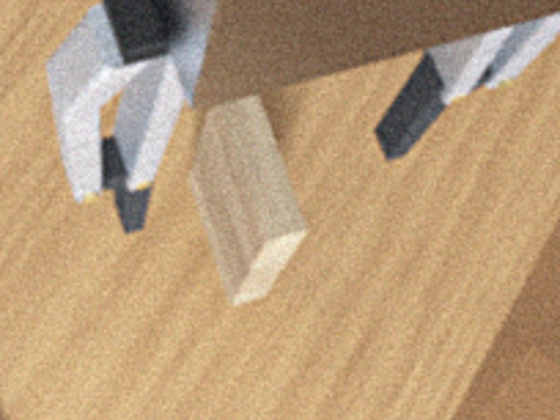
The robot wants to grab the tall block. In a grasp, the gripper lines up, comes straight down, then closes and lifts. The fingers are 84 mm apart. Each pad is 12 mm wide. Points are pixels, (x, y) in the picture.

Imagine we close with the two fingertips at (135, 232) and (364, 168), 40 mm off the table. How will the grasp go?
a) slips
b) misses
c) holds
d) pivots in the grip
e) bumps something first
c
